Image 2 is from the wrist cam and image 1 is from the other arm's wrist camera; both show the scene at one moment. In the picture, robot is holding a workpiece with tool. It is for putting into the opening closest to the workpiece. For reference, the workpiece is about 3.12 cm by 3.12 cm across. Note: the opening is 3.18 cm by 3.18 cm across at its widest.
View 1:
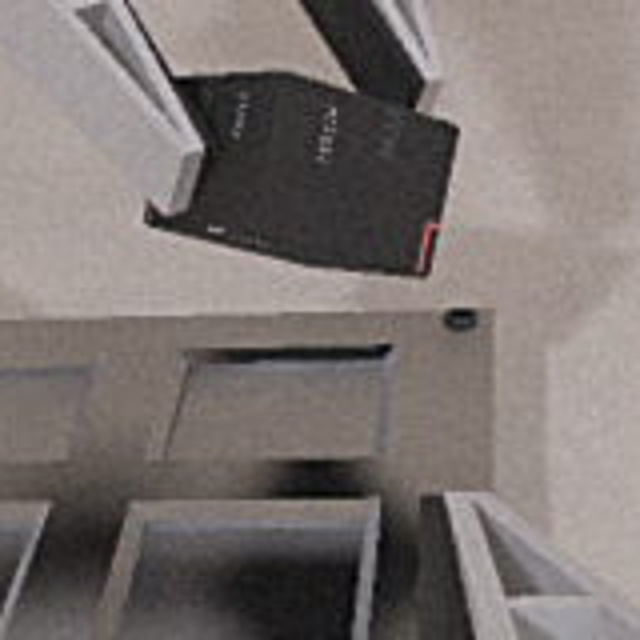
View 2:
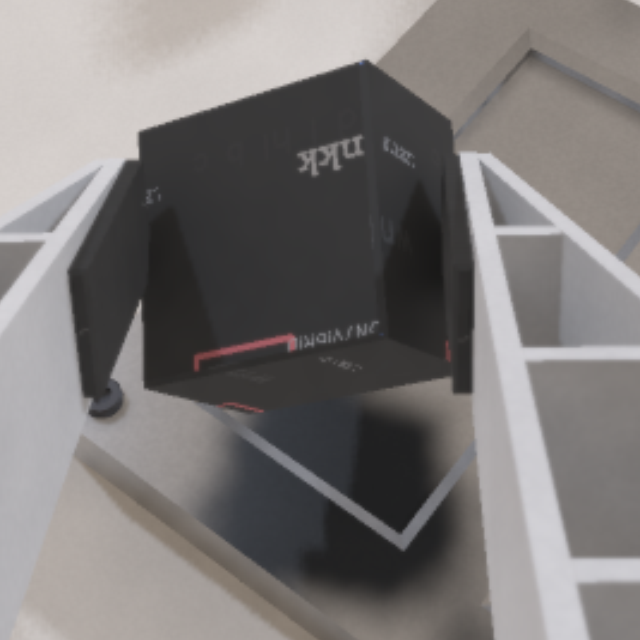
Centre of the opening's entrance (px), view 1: (275, 399)
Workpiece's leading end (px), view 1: (283, 252)
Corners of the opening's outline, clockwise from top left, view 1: (187, 354), (383, 350), (372, 449), (159, 452)
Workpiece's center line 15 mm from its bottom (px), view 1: (303, 150)
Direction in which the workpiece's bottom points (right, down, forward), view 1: [-0.20, 0.97, 0.13]
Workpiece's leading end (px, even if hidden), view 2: (351, 271)
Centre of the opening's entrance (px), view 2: (375, 376)
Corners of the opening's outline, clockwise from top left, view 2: (353, 241), (536, 353), (400, 530), (213, 398)
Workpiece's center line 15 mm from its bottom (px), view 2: (286, 241)
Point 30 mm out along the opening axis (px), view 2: (368, 259)
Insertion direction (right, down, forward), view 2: [0.04, 0.54, 0.84]
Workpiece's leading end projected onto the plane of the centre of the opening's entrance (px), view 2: (359, 364)
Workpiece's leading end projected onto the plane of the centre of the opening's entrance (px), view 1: (293, 400)
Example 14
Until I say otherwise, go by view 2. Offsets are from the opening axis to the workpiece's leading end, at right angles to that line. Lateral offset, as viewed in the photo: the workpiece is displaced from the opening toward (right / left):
Left
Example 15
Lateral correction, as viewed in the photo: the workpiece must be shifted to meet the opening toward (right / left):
Right
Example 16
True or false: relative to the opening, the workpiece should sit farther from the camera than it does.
False
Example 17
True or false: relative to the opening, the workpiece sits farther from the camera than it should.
True
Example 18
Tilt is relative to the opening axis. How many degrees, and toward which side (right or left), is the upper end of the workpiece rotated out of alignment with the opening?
28° to the left
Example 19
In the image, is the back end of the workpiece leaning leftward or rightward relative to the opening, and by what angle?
Leftward, 28°
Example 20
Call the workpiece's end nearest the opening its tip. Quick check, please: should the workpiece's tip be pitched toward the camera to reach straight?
Yes
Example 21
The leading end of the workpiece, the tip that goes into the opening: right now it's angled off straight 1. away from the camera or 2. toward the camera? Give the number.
1
